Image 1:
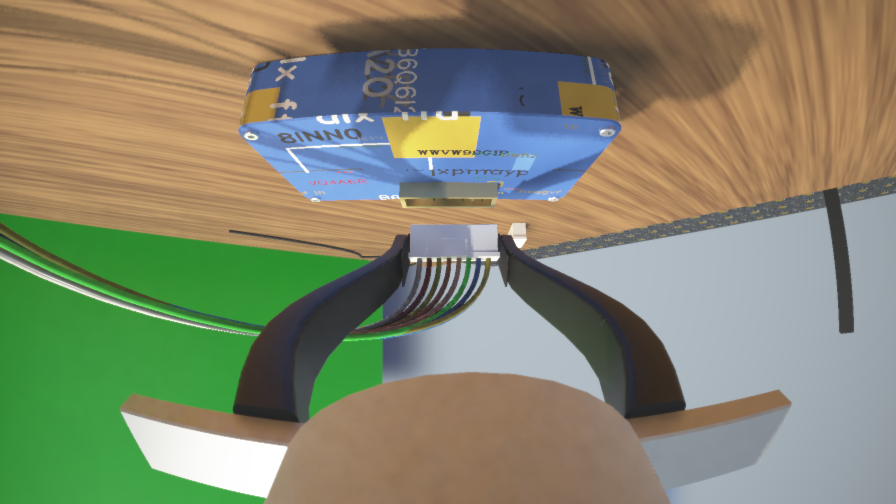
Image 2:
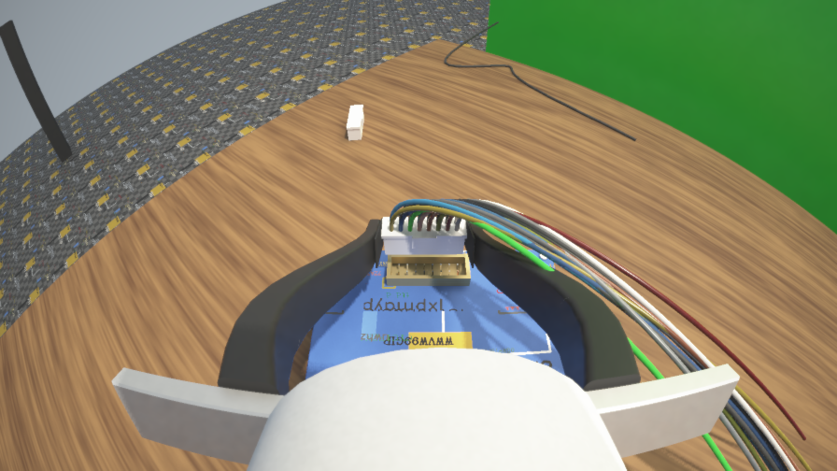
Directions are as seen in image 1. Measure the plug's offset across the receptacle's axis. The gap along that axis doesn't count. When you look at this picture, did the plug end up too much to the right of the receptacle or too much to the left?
right
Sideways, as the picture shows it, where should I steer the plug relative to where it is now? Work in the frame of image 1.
Further left
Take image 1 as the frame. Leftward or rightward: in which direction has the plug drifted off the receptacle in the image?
Rightward
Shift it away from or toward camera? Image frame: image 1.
Toward
